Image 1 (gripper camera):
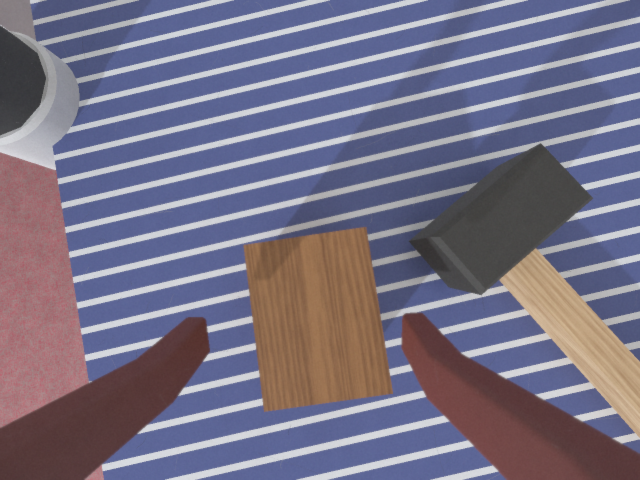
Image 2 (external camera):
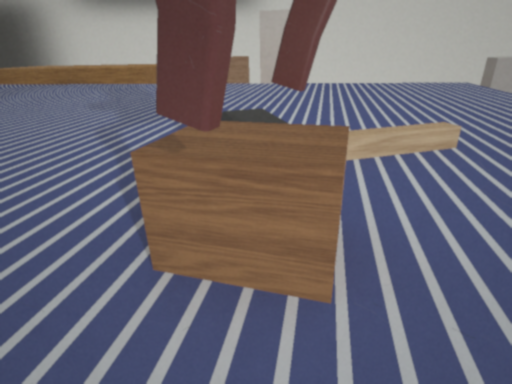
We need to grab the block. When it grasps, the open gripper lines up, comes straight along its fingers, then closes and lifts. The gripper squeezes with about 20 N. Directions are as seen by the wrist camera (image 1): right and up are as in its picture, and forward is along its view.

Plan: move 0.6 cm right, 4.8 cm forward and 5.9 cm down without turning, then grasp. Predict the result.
The fingers miss it, and close on air.

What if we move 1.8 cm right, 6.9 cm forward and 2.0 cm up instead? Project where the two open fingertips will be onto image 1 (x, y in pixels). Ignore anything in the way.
(276, 269) and (394, 267)

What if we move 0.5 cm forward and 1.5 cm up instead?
(213, 299) and (398, 295)

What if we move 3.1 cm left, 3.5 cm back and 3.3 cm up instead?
(49, 270) and (333, 264)

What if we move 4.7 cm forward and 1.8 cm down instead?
(242, 335) and (376, 333)

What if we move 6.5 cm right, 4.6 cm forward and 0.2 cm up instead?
(346, 303) and (482, 300)

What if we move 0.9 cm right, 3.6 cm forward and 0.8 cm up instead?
(251, 297) and (396, 294)

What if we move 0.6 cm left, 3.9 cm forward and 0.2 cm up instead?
(227, 307) and (369, 304)
